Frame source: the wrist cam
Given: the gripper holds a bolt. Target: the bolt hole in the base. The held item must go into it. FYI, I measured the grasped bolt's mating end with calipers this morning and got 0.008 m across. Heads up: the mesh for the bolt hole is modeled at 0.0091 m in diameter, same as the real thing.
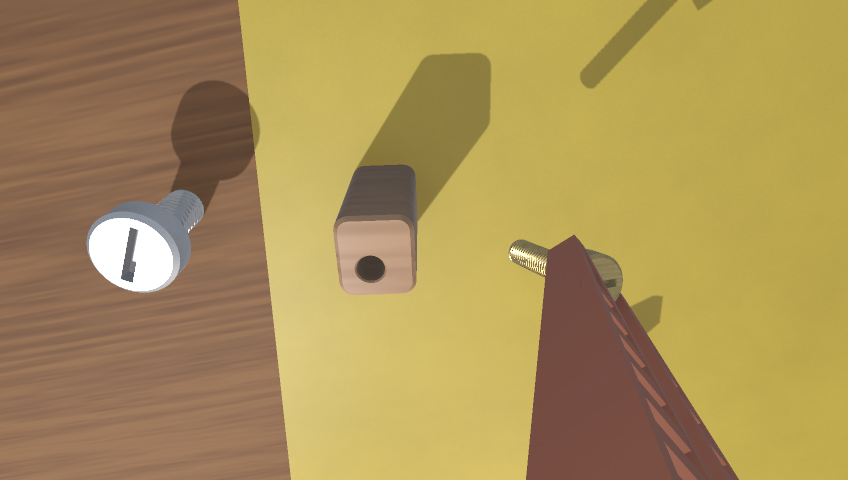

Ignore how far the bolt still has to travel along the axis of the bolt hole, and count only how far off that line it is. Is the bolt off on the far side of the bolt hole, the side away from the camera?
No
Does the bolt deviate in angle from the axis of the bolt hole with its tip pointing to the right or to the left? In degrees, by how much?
left, 18°
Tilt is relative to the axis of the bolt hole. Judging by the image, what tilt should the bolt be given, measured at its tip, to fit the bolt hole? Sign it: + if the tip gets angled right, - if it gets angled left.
18°
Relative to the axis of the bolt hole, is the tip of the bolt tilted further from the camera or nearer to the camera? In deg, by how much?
further, 13°
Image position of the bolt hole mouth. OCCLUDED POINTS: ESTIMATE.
(370, 269)
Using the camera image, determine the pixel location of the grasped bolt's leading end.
(519, 251)
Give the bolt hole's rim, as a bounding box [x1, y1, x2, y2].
[356, 256, 384, 281]
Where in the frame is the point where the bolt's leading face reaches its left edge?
(508, 253)
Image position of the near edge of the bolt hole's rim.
(368, 256)
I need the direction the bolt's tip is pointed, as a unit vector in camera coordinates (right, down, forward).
[-0.29, -0.18, 0.94]
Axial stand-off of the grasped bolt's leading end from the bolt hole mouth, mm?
1.5 mm
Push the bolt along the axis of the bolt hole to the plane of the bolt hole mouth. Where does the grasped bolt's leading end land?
(518, 249)
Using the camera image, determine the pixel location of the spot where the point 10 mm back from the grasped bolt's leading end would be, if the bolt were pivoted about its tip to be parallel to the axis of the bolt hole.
(525, 266)
